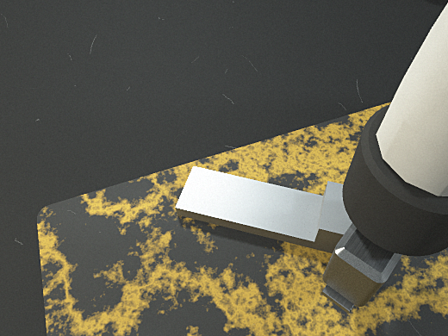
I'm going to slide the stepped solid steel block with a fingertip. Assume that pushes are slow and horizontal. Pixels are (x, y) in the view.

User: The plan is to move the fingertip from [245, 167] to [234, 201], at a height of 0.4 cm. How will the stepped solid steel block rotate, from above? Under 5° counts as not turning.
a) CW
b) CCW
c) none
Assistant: b
